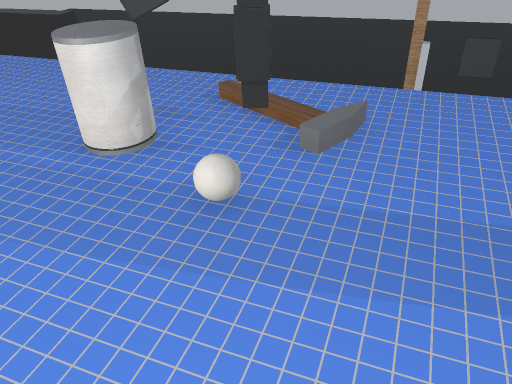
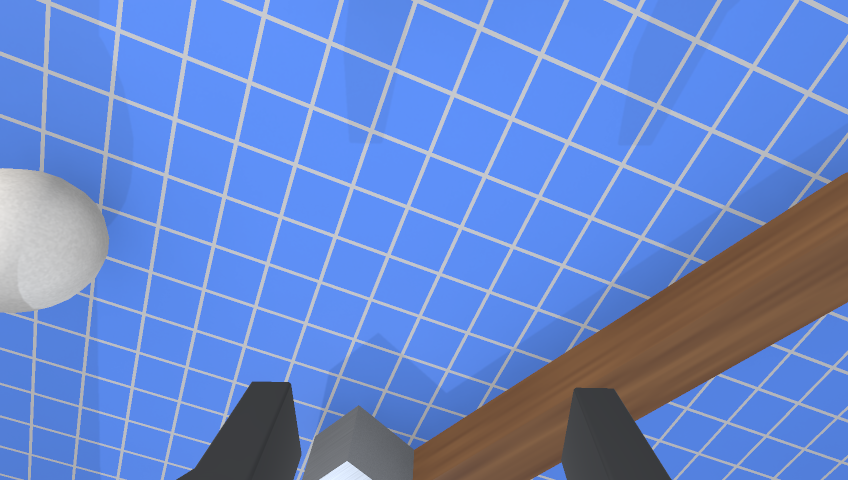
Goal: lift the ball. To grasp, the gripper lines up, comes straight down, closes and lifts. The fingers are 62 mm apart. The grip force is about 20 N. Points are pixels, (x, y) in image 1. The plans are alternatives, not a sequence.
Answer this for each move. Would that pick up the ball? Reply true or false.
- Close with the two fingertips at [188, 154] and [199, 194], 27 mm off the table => false
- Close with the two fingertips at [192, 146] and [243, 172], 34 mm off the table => false
